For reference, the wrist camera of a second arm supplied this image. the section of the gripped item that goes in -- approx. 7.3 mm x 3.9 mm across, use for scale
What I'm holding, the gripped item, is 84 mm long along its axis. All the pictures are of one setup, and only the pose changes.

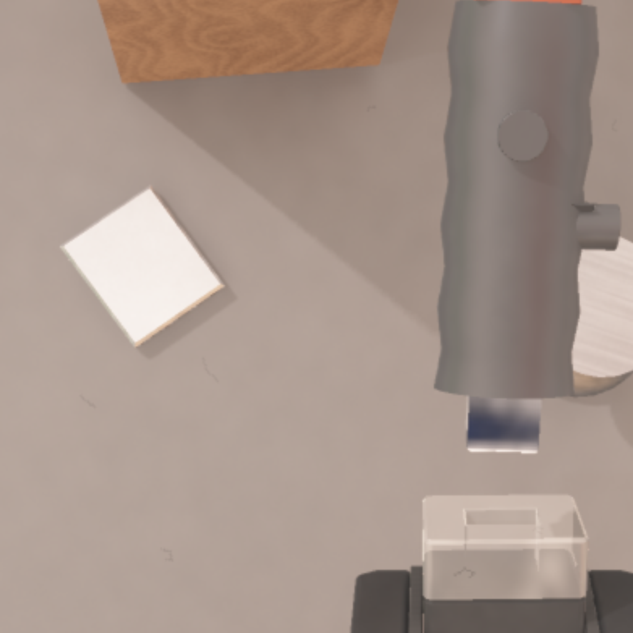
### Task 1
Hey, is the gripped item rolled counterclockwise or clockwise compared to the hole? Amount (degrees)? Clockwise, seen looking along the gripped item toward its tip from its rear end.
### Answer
0°
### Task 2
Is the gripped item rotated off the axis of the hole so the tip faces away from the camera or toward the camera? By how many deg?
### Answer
Toward, 2°
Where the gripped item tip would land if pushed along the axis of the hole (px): (499, 554)
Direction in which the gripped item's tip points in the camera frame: [-0.04, 0.96, 0.28]
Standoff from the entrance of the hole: 12.0 mm

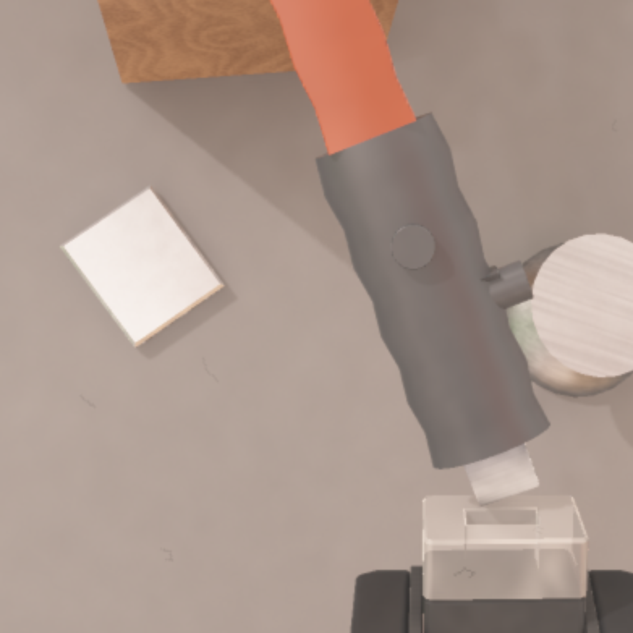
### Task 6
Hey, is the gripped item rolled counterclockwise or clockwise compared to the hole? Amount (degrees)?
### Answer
0°
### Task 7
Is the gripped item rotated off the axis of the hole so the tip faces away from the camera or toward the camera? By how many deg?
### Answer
Away, 2°
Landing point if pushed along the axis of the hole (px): (508, 509)
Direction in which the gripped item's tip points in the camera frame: [0.35, 0.88, 0.32]
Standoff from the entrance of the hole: 2.3 mm

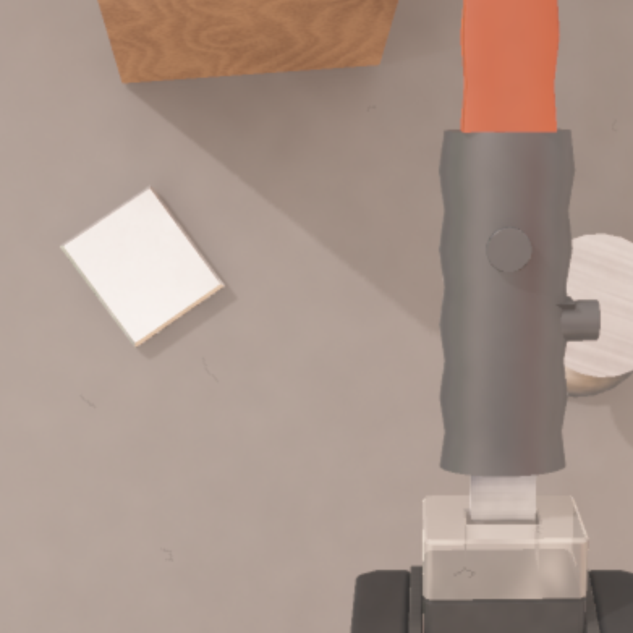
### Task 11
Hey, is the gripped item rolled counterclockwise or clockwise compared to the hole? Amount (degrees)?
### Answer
0°
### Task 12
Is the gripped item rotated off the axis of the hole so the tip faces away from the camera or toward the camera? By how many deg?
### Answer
0°
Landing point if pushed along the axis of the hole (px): (501, 516)
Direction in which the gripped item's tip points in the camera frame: [0.00, 0.95, 0.32]
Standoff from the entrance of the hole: 0.2 mm

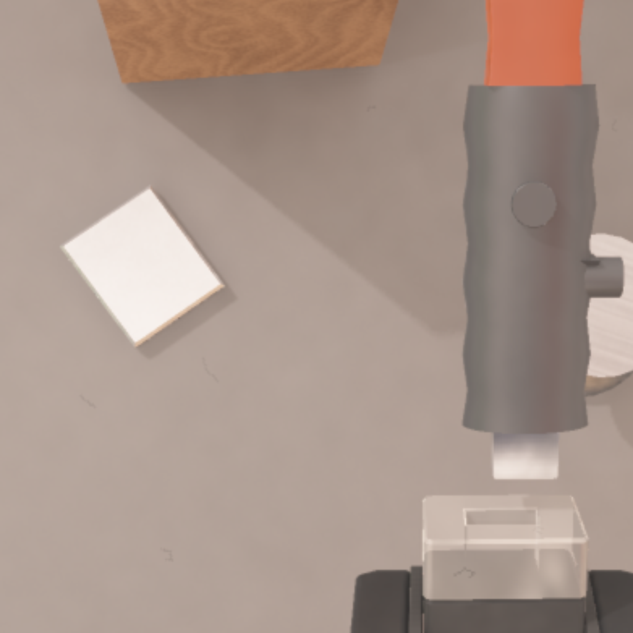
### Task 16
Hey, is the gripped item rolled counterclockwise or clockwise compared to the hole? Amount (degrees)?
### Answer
0°
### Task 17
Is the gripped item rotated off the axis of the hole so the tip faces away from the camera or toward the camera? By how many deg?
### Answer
0°
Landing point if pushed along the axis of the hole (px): (523, 511)
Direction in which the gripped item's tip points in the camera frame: [0.00, 0.95, 0.32]
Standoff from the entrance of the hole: 4.6 mm
